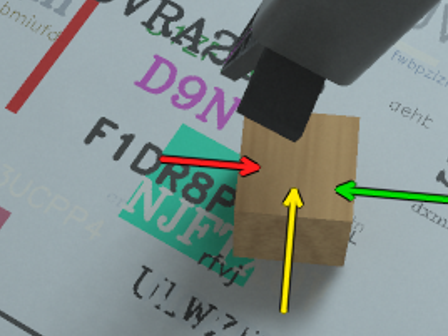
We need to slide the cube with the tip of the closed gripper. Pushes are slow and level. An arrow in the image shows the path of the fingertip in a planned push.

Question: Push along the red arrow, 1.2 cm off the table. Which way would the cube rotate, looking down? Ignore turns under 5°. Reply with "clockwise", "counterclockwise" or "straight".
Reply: clockwise

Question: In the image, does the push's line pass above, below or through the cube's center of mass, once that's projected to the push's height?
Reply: Above it

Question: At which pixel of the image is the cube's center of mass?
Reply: [295, 188]

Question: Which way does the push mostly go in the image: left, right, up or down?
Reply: right

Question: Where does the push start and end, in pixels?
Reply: From [162, 159] to [256, 167]
